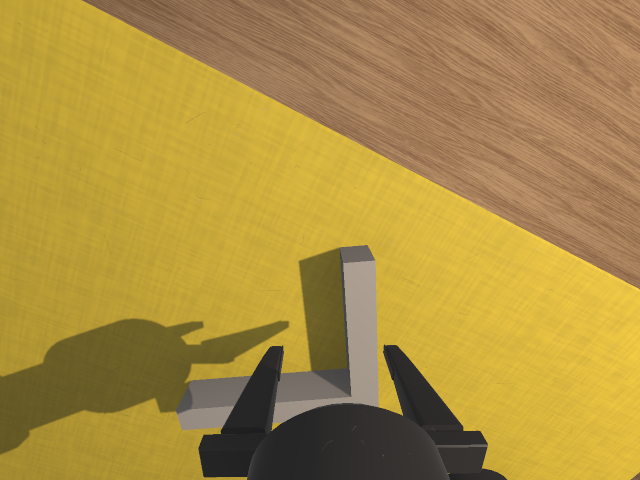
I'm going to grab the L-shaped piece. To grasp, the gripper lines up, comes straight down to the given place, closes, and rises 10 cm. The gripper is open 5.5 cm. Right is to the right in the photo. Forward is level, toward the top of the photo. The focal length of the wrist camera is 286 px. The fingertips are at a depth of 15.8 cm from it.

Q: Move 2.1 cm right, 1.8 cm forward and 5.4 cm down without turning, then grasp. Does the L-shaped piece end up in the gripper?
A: Yes.

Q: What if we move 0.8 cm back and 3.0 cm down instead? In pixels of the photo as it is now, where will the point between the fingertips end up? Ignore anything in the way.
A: (330, 328)

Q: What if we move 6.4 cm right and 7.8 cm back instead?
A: (431, 448)

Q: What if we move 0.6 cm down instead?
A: (333, 341)

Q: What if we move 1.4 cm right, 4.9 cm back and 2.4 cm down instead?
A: (351, 384)
